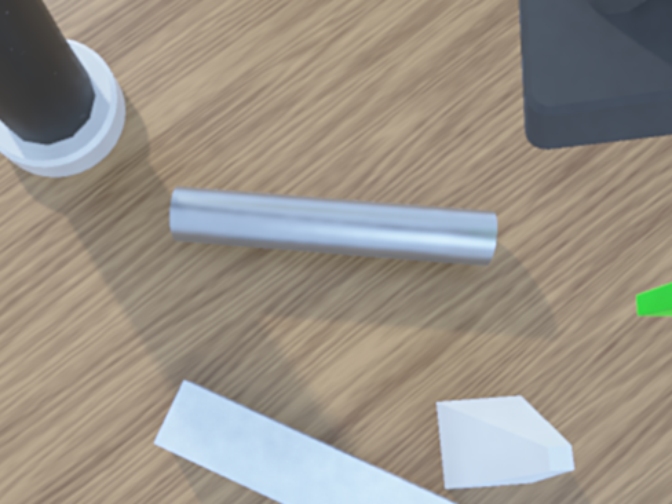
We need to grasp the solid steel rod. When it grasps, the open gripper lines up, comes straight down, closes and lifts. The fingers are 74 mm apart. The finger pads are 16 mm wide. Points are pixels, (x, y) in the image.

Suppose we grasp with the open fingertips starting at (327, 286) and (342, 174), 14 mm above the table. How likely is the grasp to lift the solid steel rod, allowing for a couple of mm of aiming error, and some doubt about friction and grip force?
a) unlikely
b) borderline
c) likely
b
